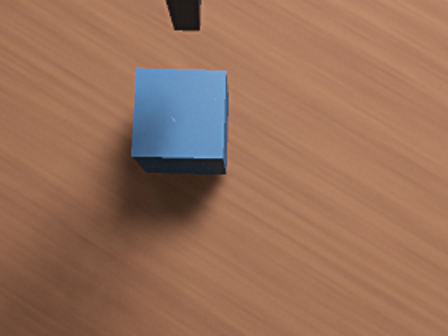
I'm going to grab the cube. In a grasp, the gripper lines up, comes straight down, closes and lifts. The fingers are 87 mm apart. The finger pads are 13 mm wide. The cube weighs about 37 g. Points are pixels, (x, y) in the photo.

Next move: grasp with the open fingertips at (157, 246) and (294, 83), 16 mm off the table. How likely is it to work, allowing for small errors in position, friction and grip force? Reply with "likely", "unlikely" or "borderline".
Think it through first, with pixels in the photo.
Way in: clear.
The fingers overlap it by 18 mm from their tips.
They meet a corner or a slope.
That's too steep for friction to hold.
Answer: unlikely
